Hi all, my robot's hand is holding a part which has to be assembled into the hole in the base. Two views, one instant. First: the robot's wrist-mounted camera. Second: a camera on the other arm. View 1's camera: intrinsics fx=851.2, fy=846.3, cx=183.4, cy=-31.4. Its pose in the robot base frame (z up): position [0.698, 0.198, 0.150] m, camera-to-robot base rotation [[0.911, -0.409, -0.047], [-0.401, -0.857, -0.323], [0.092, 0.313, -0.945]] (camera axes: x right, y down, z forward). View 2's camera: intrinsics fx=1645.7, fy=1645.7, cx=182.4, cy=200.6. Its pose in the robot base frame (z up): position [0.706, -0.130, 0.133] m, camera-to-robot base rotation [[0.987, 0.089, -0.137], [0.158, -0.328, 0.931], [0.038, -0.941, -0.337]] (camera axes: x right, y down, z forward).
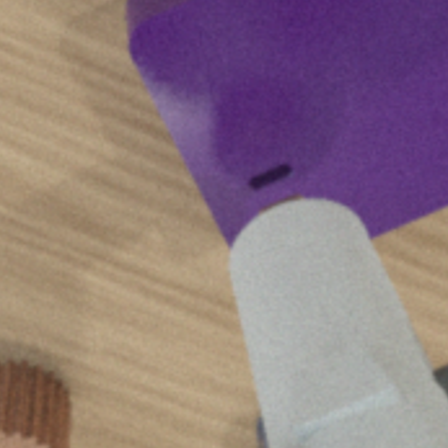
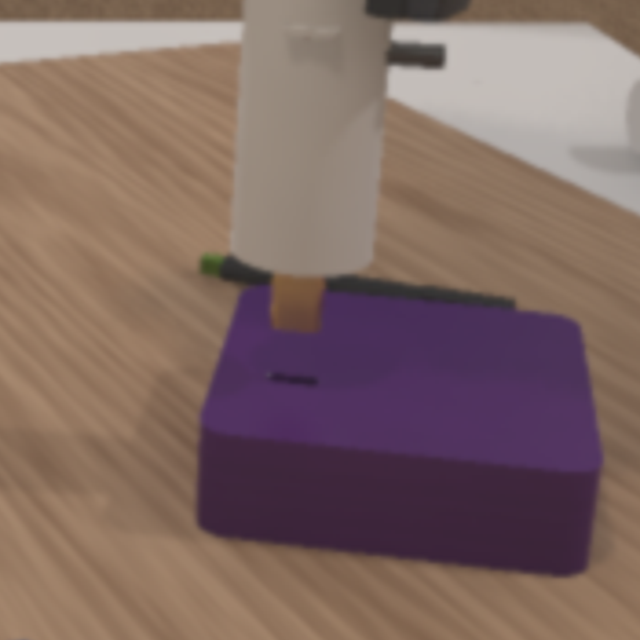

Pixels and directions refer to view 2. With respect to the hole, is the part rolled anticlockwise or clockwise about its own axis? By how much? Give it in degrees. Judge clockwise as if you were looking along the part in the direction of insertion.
0°
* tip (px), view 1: (280, 206)
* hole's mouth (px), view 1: (270, 177)
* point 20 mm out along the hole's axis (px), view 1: (294, 245)
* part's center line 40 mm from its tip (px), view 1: (345, 388)
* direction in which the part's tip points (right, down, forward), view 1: [-0.10, -0.31, 0.94]
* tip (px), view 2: (295, 328)
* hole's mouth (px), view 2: (292, 379)
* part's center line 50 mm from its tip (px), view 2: (317, 21)
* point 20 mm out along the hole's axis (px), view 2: (300, 263)
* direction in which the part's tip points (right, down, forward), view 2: [-0.04, 0.94, 0.34]
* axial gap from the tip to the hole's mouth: 9 mm
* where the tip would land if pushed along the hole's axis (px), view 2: (292, 379)
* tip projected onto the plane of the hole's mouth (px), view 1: (271, 177)
